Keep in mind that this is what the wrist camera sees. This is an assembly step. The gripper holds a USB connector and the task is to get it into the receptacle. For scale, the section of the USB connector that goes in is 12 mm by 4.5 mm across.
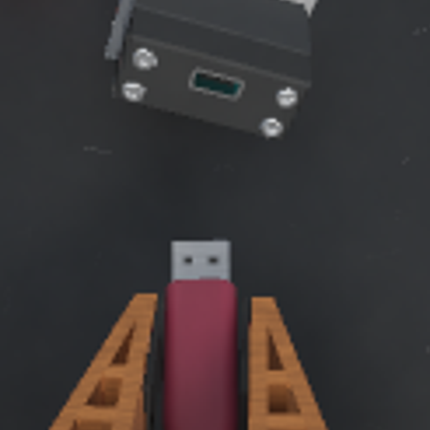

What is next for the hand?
Swing the USB connector's back end 2 deg to the left and 2 deg nearer to the camera, pivoting on its tip. Turn it 18 deg clockwise, as seen from its back end. Shift the USB connector 1.9 mm to the right and 4.0 mm further from the camera. Then slide it straight in.
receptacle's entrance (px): (216, 84)
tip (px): (201, 246)
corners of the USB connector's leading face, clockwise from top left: (172, 240), (228, 239), (228, 252), (173, 252)
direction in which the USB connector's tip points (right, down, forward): [-0.03, -0.72, 0.69]
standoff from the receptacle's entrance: 61.8 mm
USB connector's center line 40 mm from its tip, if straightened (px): (193, 407)
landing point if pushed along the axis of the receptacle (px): (209, 72)
